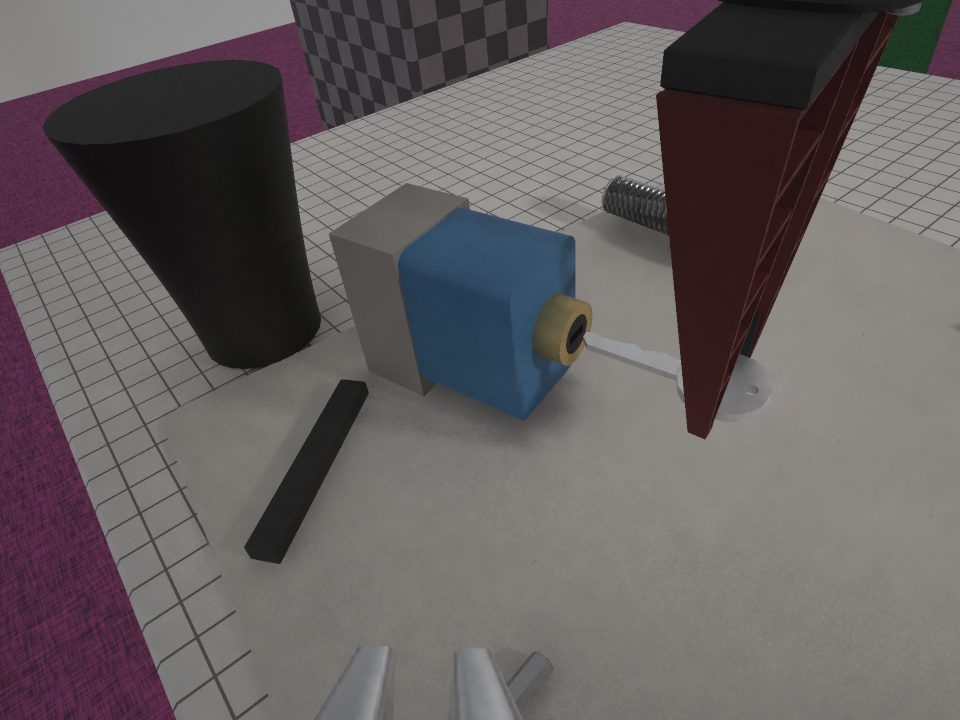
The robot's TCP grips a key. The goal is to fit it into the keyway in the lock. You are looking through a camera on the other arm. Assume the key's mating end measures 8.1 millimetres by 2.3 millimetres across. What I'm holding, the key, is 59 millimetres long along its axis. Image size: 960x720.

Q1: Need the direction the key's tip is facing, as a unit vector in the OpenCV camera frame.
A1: [-0.81, -0.32, 0.49]

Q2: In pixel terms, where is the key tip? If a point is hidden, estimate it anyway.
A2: [584, 336]

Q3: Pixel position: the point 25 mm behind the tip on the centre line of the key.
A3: [656, 361]

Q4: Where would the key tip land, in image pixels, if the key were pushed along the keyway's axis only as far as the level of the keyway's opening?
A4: [575, 333]

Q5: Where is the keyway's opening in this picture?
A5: [576, 334]
